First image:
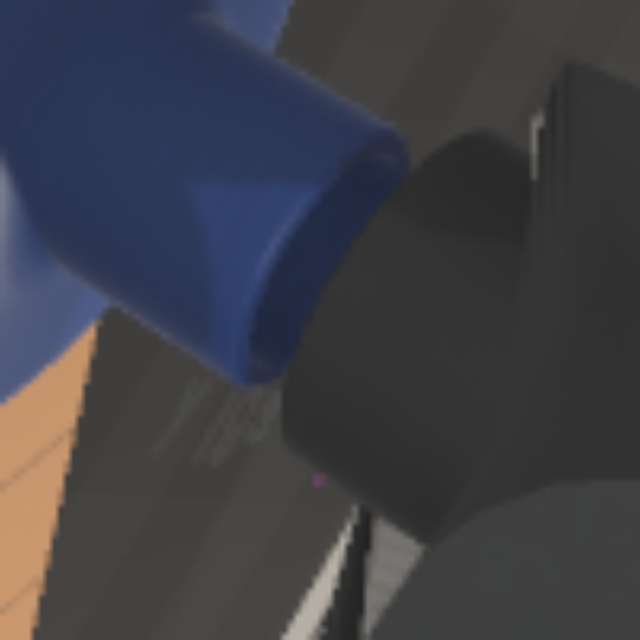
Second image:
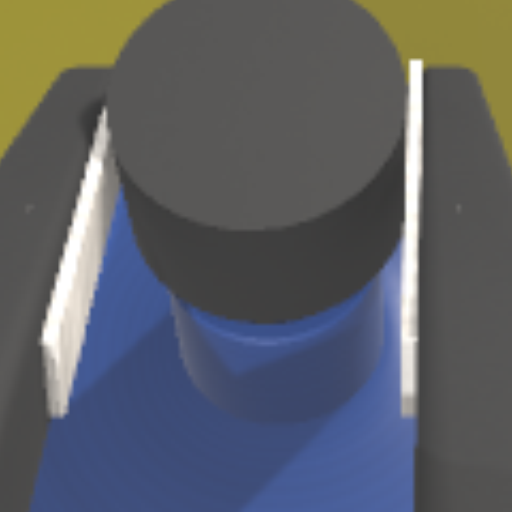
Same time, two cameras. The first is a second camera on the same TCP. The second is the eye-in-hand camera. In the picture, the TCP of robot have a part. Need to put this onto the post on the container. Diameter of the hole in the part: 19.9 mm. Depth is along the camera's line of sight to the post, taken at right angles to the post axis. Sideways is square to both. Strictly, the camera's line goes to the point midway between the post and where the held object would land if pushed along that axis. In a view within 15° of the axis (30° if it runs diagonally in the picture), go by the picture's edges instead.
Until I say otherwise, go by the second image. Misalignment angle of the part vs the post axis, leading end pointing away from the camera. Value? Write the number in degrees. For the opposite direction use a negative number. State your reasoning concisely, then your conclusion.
If it were straight, the part would be seen about 32° from end-on
It's seen about 29° from end-on
Its rear end leans 32 - 29 = 3° towards the camera, so its leading end points away from the camera
Answer: 3
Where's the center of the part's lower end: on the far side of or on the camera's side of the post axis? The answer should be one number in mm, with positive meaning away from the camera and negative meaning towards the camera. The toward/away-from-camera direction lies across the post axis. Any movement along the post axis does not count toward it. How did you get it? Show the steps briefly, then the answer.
The second image: leading end at (269, 198), post at (271, 245)
The first image: leading end at (397, 291), post at (325, 260)
Let g be the gap along the axis, d the offset away from the second image's camera, and s the offset to the right in the second image
s ≈ 0.3 mm
In the second image it looks 3.9 mm out along the axis: 0.51 g + 0.86 d = 3.9
In the first image it looks 4.8 mm out along the axis: 0.95 g + 0.28 d + 0.17 s = 4.8
Solving: g = 4.4 mm, d = 1.9 mm
Answer: 1.9
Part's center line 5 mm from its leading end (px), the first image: (461, 334)
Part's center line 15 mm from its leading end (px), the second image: (257, 104)
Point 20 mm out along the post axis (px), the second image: (255, 113)
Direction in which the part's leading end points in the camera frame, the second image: [0.00, 0.55, 0.83]
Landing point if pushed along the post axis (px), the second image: (273, 226)
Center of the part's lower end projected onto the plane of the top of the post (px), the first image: (339, 255)
